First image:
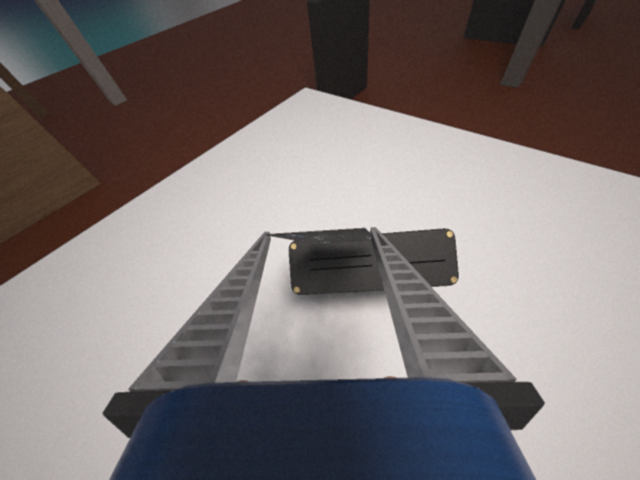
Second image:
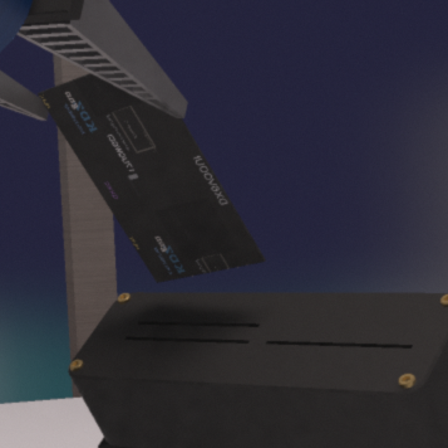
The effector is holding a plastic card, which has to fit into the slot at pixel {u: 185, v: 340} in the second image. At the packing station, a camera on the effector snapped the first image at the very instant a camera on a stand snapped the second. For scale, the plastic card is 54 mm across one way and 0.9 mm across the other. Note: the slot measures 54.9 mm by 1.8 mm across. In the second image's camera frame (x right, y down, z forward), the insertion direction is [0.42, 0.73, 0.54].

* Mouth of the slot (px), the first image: [340, 267]
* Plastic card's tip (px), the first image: [344, 242]
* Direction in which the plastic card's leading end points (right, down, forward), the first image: [0.29, 0.07, 0.96]
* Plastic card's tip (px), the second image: [209, 272]
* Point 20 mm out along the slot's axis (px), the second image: [164, 298]
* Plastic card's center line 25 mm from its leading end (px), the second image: [175, 217]
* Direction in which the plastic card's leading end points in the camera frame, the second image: [0.53, 0.77, 0.36]
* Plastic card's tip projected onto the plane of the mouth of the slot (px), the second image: [222, 300]
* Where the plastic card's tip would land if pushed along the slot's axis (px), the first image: [344, 242]
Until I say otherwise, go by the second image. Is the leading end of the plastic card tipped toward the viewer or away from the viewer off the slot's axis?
Toward
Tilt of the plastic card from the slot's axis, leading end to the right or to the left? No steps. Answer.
Right
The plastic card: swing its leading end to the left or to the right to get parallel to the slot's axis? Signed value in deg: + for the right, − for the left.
-6
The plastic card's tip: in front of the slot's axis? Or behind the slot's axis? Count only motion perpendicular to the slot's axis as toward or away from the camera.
Behind
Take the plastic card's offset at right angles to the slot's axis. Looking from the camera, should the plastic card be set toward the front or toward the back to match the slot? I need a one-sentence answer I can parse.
It should be set toward the front.
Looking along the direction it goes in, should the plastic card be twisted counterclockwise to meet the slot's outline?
Yes.
